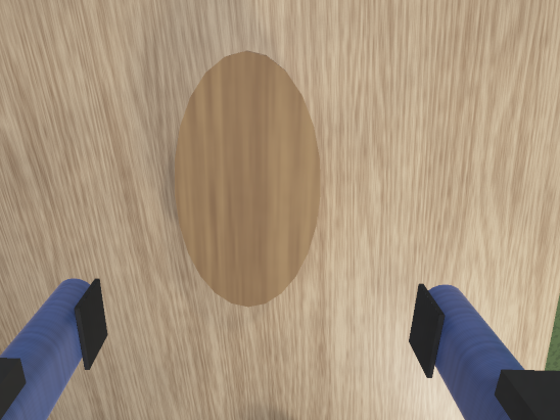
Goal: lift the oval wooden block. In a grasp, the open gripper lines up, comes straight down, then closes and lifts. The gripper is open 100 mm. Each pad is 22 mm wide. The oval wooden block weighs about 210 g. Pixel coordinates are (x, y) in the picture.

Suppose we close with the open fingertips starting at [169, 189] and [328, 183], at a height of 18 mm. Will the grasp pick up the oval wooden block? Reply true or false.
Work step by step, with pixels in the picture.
Way in: clear.
The fingers overlap it by 14 mm from their tips.
Width at the pads: 87 mm
Once gripped, the pads press on it head-on.
Weight: about 210 g
Center of mass: [247, 185], 1 mm horizontally from the middle of where it's gripped
The pads can hold that.
Answer: true
